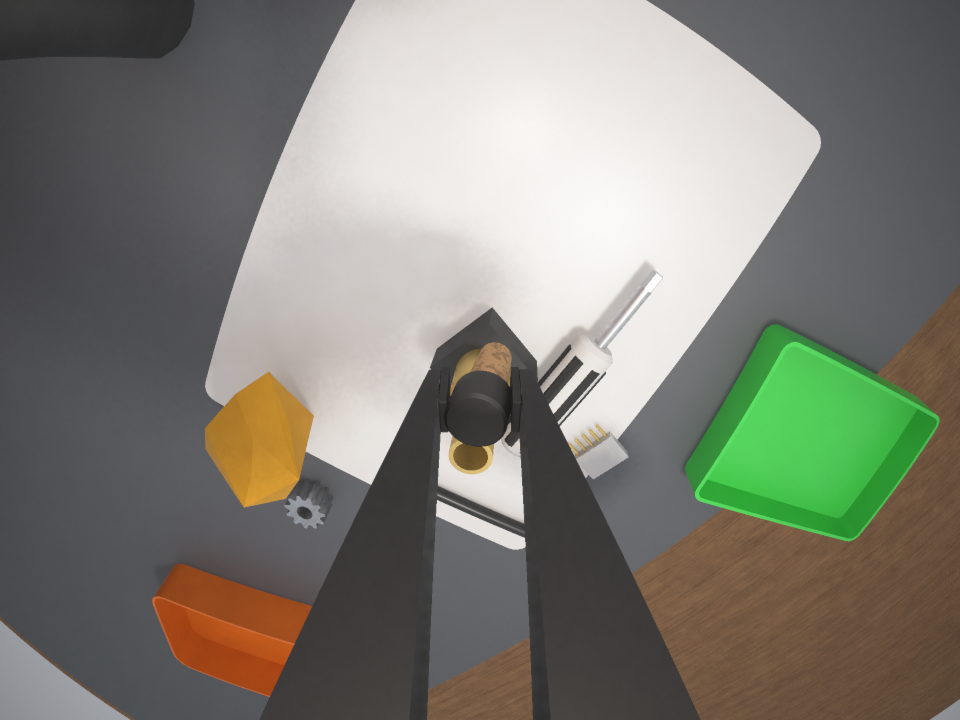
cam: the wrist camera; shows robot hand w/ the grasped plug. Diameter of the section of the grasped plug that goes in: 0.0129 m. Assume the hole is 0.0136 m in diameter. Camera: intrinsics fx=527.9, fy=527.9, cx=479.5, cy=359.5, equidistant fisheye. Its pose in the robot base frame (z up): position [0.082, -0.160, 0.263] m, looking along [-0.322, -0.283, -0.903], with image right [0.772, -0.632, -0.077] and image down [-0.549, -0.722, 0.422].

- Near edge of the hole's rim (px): [472, 442]
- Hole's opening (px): [470, 456]
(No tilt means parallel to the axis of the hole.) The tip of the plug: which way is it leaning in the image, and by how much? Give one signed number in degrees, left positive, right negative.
-5°
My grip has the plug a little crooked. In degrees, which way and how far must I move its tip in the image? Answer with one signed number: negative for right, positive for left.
5°
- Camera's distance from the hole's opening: 20.6 cm
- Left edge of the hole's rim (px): [453, 454]
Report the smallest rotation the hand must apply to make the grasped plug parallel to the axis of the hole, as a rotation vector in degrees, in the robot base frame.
[2, 5, 0]
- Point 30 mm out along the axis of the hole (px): [462, 507]
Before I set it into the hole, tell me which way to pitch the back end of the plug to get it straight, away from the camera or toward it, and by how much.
Toward the camera by 3°
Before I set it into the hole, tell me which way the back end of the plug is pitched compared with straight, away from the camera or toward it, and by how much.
Away from the camera by 3°
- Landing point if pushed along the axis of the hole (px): [495, 354]
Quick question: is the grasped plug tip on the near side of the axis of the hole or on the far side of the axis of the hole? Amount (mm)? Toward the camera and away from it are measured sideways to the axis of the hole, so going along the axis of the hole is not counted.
Near side, 44.6 mm
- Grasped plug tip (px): [495, 357]
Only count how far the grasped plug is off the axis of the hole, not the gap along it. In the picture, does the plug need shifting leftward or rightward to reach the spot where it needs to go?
It needs shifting leftward.
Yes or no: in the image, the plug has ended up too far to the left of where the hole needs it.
No
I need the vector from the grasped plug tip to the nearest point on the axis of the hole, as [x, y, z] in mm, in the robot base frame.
[-34.8, -28.1, 0.0]
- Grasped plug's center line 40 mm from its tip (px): [475, 421]
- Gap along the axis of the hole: 2.2 mm
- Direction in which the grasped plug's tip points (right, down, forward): [0.16, -0.45, 0.88]
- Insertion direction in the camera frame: [0.08, -0.42, 0.90]
